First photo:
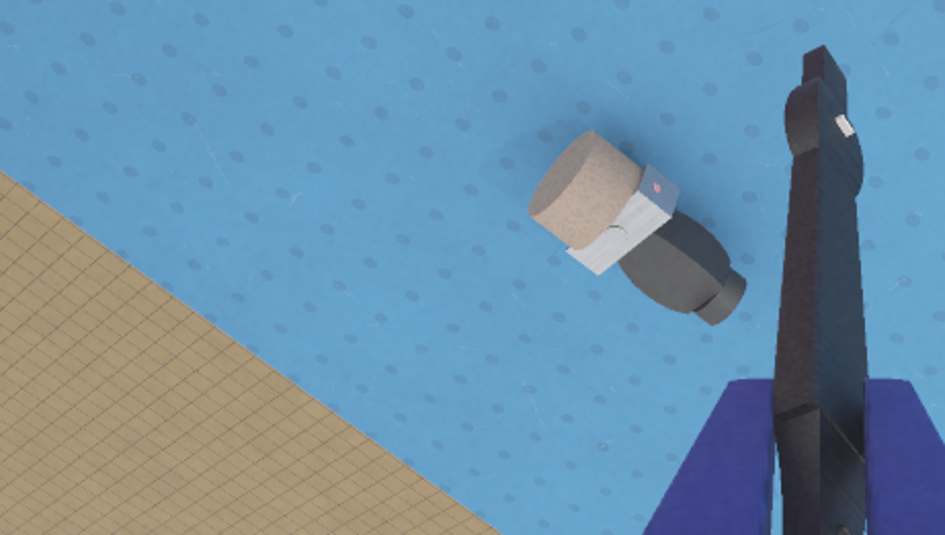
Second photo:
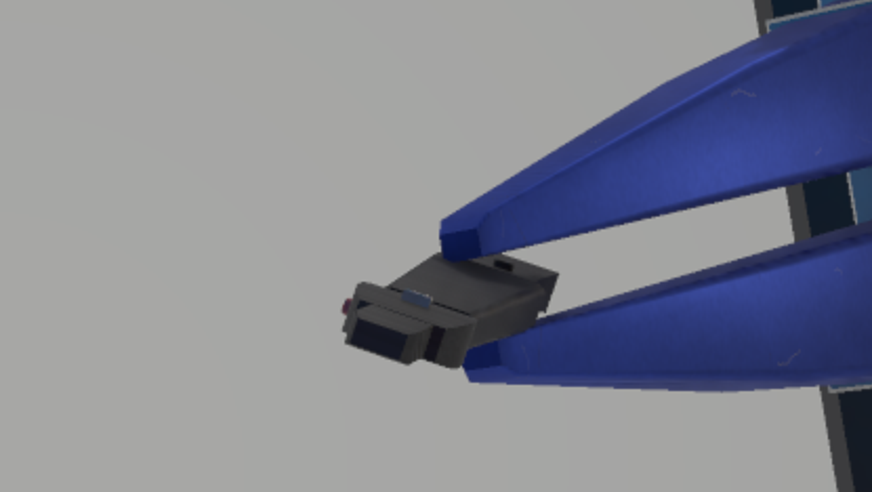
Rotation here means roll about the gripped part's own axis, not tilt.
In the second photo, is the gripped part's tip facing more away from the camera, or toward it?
Toward
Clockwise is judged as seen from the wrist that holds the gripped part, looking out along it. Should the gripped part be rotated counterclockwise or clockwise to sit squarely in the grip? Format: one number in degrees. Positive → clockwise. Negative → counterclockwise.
29
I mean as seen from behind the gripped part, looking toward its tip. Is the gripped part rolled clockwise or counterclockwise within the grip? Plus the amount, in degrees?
Counterclockwise, 29 degrees
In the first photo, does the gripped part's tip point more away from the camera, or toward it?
Away
